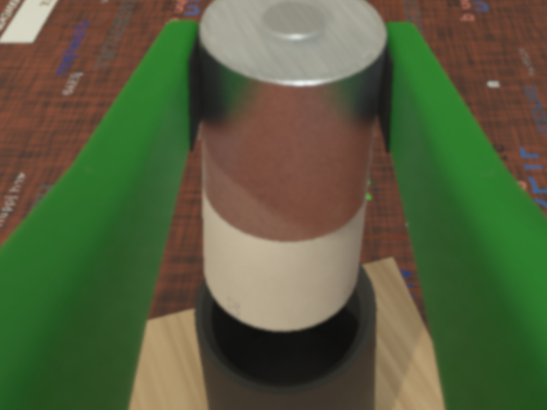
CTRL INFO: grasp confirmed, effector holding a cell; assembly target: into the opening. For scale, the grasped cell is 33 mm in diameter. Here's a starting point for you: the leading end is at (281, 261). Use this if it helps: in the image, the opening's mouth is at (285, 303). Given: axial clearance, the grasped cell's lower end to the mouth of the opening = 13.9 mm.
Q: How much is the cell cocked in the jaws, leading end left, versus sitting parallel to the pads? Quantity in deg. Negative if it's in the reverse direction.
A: +2

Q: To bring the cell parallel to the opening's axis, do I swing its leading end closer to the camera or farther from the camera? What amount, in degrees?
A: 0 deg
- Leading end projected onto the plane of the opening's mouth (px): (284, 303)
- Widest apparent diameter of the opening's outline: 150 px
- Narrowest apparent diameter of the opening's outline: 134 px
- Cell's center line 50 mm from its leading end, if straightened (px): (267, 76)

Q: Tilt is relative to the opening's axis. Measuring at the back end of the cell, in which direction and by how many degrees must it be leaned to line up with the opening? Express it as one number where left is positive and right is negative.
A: +5°

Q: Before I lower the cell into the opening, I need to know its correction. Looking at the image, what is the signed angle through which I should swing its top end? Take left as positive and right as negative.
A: 5°
